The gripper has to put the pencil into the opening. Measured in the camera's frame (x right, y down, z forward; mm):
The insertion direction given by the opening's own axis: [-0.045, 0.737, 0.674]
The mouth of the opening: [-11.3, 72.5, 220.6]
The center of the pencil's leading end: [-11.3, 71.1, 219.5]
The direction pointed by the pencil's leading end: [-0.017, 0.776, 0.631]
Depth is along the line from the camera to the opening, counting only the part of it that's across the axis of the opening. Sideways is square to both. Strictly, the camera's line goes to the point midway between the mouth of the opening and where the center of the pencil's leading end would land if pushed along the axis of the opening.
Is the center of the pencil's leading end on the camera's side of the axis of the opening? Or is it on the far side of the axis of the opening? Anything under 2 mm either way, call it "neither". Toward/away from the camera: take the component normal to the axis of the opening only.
neither

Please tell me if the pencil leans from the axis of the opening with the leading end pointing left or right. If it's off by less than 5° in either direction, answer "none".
none

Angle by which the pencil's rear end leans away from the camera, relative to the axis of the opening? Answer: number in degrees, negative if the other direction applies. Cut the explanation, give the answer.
+3
